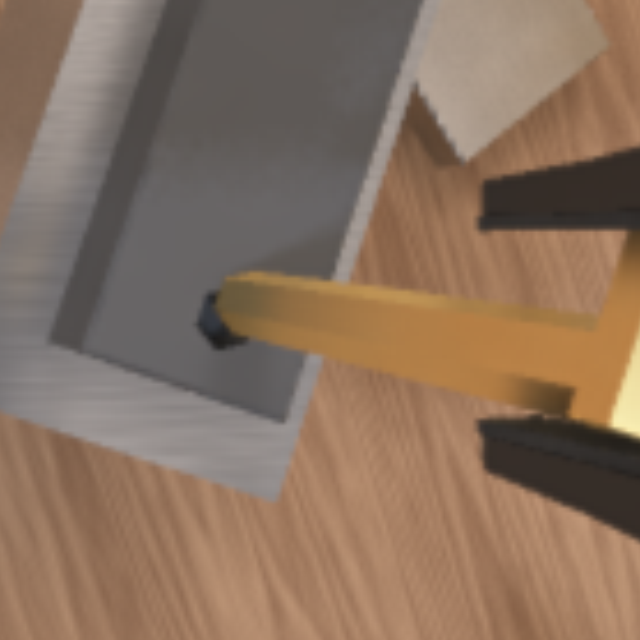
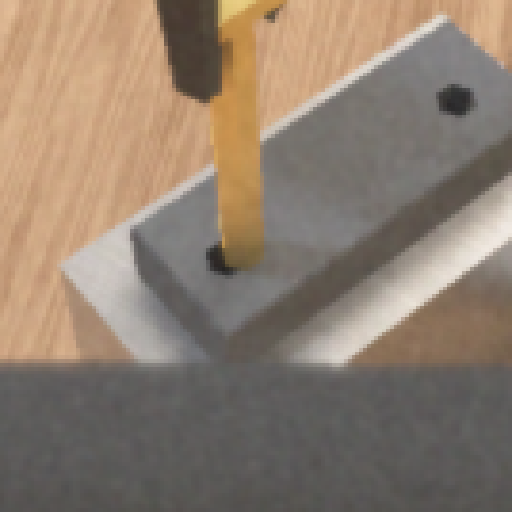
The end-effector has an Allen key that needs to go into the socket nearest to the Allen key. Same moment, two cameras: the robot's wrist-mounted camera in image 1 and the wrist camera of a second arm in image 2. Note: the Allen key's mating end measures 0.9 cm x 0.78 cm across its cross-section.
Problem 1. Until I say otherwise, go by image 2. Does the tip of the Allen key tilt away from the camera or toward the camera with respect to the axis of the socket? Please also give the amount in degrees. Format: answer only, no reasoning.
away, 1°

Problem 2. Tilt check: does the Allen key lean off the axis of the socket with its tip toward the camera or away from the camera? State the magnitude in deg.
away, 1°

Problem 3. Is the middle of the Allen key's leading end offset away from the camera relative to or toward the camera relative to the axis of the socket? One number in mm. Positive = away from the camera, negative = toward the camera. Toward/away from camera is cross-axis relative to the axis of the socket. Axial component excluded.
0.7
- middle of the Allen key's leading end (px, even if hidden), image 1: (242, 302)
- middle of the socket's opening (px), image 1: (226, 318)
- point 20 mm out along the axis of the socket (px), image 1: (291, 329)
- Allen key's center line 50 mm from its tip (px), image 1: (447, 341)
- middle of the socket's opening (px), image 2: (227, 257)
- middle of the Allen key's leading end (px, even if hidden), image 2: (243, 253)
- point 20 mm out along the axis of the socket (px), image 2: (225, 203)
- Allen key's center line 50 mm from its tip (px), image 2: (233, 106)
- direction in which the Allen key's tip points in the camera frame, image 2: [0.04, 0.56, 0.82]
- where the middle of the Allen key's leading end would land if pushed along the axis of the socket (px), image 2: (243, 254)
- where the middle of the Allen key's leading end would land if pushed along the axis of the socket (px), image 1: (241, 302)
